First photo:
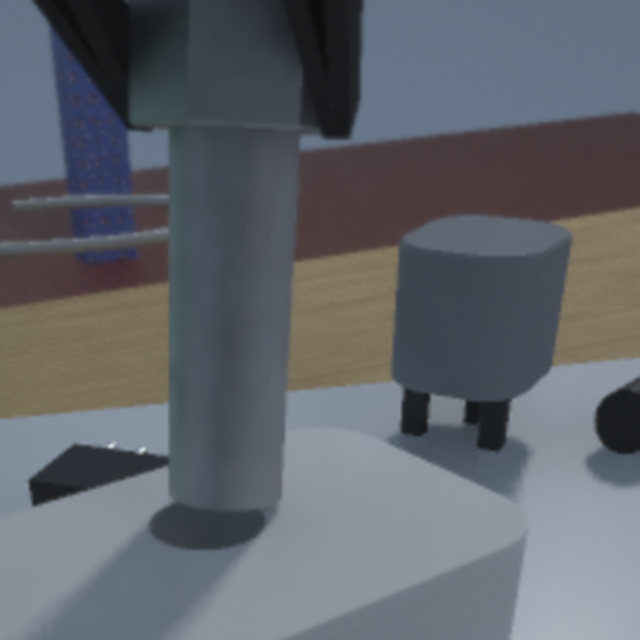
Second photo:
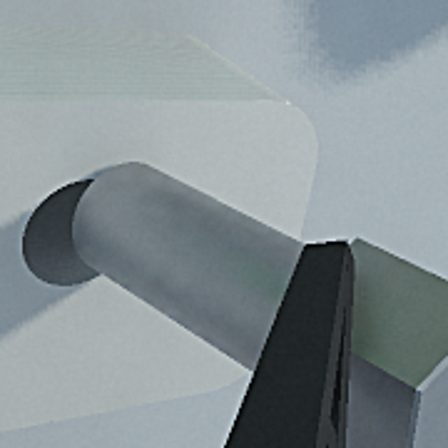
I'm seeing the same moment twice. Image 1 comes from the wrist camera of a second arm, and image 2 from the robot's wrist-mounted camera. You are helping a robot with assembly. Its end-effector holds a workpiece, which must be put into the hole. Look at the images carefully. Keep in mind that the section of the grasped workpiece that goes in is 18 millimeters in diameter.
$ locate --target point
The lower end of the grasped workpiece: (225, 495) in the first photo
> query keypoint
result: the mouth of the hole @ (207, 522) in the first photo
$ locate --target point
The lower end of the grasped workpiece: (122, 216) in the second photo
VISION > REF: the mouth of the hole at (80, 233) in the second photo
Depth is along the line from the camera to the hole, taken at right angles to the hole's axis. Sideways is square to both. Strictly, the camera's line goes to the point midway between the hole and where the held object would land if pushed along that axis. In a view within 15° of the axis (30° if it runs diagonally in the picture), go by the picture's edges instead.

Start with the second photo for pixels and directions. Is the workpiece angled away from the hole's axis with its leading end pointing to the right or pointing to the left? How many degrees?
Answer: left, 10 degrees
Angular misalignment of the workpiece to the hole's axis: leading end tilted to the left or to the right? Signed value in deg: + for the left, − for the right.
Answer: 10
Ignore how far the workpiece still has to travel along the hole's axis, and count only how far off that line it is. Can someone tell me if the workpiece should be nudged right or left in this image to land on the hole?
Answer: It should be nudged left.
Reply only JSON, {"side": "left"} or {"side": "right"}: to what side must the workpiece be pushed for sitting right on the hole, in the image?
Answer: {"side": "left"}
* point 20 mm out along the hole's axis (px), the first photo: (200, 394)
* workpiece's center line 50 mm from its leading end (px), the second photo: (340, 342)
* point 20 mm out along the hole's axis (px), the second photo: (133, 295)
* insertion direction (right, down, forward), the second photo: [-0.59, -0.31, 0.75]
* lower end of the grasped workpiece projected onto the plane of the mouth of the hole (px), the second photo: (118, 211)
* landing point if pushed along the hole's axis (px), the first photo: (225, 505)
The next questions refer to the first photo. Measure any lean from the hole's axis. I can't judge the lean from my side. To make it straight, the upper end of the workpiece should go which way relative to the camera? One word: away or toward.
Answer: toward
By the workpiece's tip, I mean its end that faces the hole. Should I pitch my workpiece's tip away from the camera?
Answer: Yes.
